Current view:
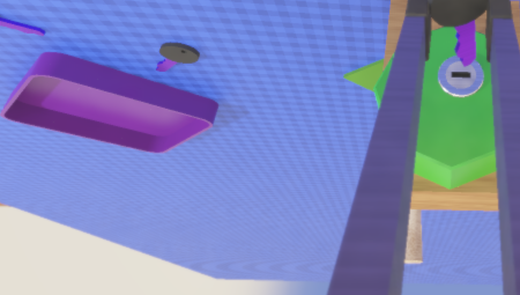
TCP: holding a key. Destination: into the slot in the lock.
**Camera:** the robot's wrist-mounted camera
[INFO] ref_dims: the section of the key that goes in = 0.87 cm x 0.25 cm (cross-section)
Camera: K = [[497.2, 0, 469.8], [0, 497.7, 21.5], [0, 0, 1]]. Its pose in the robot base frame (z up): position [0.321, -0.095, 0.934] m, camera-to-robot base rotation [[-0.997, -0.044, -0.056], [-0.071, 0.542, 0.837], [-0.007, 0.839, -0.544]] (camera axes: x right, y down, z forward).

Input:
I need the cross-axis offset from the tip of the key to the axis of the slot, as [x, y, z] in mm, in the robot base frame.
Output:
[1.2, 0.0, -9.9]

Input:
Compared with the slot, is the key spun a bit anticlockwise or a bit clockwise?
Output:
anticlockwise

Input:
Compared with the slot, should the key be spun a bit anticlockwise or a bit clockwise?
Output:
clockwise

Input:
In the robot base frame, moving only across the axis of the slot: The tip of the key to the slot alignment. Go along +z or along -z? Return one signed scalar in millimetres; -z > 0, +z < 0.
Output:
9.9

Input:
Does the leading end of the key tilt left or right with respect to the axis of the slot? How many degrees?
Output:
Right, 5 deg

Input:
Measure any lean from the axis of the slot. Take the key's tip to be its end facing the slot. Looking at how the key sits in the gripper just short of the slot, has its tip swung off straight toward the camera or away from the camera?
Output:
Its tip has swung 9° toward the camera.

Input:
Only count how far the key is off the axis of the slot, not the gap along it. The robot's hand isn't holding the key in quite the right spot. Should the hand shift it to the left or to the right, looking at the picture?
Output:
It should shift it to the left.

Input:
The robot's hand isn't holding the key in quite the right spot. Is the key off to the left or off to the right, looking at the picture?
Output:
It's off to the right.

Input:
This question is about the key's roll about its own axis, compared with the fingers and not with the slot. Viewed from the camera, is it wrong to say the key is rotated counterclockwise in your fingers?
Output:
No

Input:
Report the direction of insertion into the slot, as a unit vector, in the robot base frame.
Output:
[-0.02, 1.00, 0.00]

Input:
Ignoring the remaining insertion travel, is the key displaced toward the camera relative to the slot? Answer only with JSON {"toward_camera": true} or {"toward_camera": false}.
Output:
{"toward_camera": true}

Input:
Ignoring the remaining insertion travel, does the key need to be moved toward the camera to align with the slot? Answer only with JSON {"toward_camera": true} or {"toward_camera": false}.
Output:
{"toward_camera": false}

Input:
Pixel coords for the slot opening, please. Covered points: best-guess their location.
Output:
[460, 74]

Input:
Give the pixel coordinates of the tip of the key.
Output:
[465, 63]

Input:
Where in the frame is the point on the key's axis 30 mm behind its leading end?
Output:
[462, 15]

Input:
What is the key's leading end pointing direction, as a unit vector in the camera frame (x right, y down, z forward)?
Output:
[0.03, 0.67, 0.74]

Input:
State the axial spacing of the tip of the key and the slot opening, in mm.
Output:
29.9 mm

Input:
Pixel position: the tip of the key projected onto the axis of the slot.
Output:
[463, 43]

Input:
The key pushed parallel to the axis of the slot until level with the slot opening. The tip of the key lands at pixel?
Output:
[463, 93]
